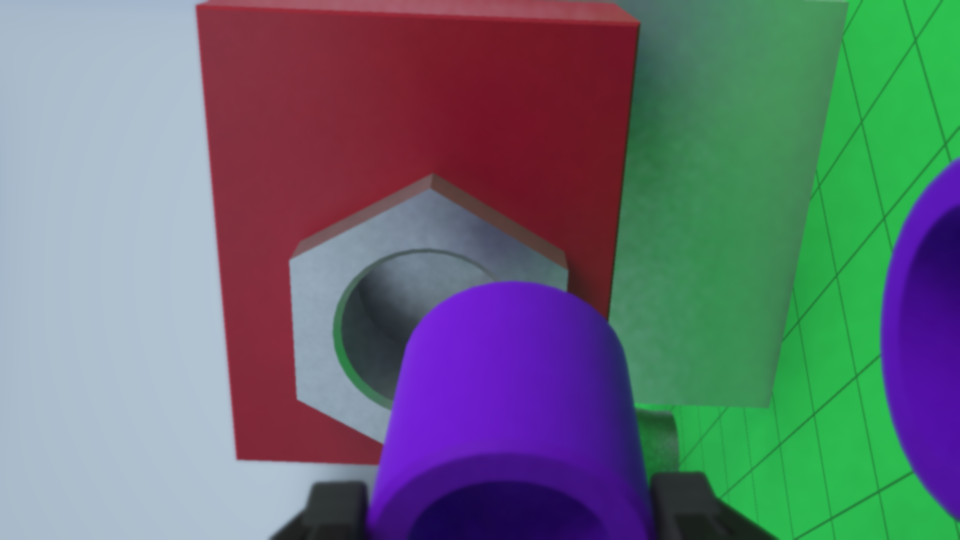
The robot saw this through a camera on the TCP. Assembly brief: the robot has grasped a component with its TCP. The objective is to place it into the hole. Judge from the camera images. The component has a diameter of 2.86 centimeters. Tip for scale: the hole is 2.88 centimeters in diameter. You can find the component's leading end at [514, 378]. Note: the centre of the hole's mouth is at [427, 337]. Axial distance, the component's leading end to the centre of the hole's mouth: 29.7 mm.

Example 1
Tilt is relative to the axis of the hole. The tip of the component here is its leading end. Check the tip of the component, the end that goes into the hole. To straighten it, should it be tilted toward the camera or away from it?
Away from it

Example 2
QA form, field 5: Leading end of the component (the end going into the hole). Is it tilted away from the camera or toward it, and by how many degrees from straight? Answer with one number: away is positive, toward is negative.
-6°

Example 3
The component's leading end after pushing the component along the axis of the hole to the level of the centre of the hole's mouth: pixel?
[509, 284]

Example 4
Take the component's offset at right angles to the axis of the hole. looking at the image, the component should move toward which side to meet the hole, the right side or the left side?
the left side

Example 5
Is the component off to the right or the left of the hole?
It's off to the right.

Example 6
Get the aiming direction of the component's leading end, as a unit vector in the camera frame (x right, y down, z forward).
[0.05, -0.49, 0.87]

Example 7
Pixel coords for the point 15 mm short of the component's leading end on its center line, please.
[512, 459]

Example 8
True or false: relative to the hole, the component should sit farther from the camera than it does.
True

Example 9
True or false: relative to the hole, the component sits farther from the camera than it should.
False

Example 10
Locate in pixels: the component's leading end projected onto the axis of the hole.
[413, 441]

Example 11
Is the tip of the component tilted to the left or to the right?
The tip is tilted to the right.

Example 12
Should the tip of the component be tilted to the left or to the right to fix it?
The tip should be tilted to the left.

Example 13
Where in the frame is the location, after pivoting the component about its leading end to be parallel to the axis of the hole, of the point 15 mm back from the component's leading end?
[518, 447]

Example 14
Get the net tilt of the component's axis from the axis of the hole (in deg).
7
